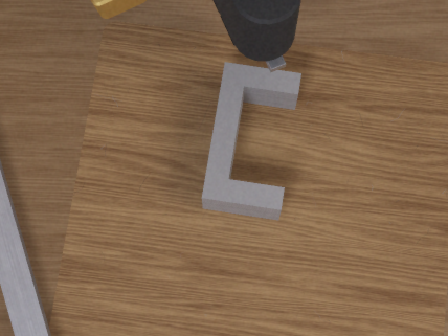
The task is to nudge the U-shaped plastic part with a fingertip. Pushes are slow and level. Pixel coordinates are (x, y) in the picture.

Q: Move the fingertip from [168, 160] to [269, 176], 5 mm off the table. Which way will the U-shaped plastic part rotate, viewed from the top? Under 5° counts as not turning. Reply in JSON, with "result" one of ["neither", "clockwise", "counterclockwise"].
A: {"result": "counterclockwise"}
